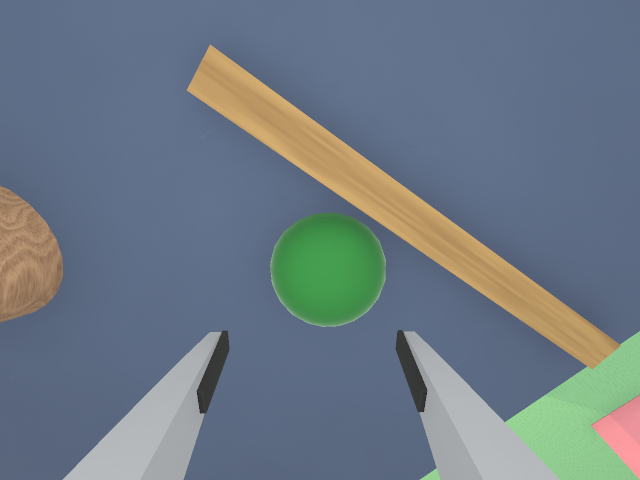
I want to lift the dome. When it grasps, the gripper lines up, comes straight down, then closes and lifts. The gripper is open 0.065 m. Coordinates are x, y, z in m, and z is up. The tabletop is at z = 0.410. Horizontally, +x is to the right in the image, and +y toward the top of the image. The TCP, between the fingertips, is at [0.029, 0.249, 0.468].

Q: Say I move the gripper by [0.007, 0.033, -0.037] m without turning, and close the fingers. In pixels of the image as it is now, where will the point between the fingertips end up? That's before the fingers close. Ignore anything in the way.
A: [328, 229]

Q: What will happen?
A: The fingers miss it, and close on air.
